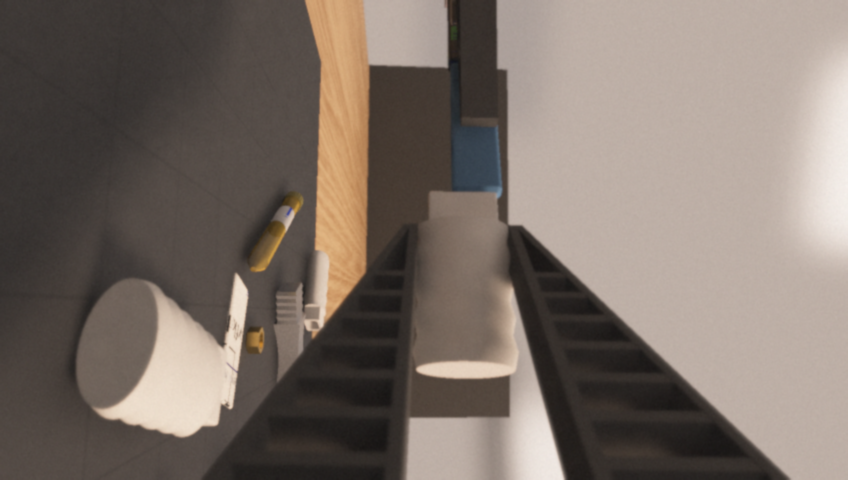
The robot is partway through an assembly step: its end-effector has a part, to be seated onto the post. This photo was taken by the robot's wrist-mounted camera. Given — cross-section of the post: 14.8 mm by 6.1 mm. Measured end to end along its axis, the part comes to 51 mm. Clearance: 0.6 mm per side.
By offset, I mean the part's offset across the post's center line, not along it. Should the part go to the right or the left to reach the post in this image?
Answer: The right
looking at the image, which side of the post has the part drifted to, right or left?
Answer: left
